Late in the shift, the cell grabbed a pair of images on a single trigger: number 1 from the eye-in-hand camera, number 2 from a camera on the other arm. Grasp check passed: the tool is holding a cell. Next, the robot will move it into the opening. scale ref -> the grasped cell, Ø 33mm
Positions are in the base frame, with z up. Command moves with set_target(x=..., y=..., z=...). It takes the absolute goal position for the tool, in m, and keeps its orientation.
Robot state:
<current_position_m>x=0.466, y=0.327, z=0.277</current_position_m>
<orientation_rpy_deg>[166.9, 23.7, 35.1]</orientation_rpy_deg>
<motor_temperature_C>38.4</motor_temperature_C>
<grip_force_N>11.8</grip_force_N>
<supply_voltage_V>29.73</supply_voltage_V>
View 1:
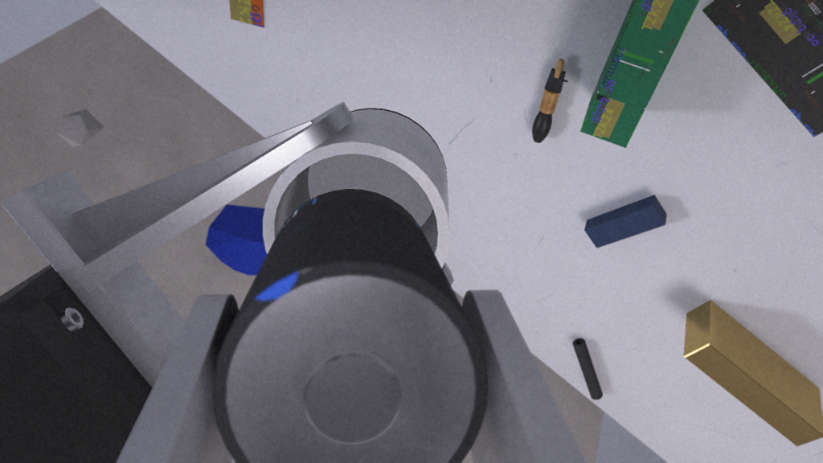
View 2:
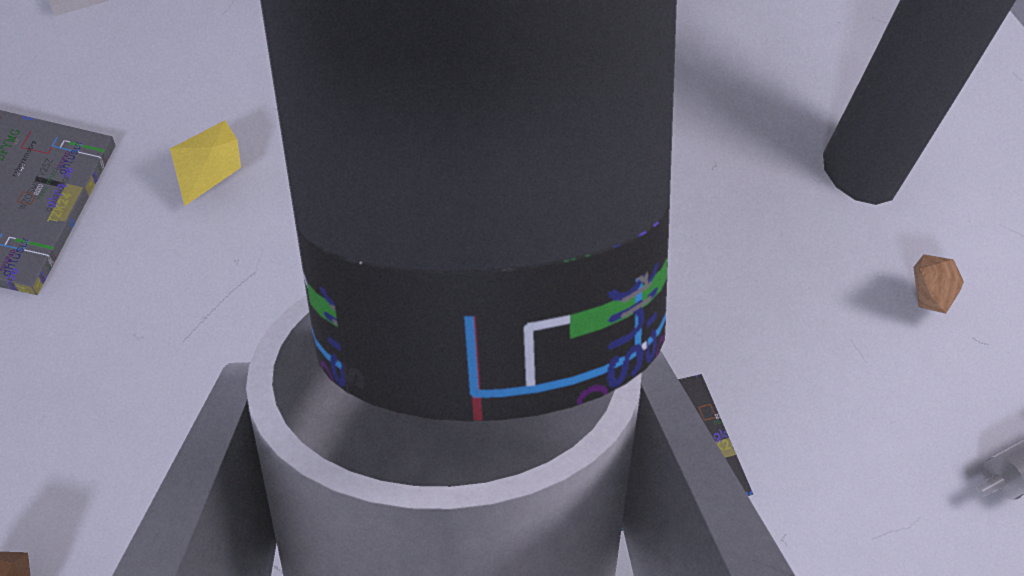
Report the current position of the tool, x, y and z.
x=0.466, y=0.327, z=0.277
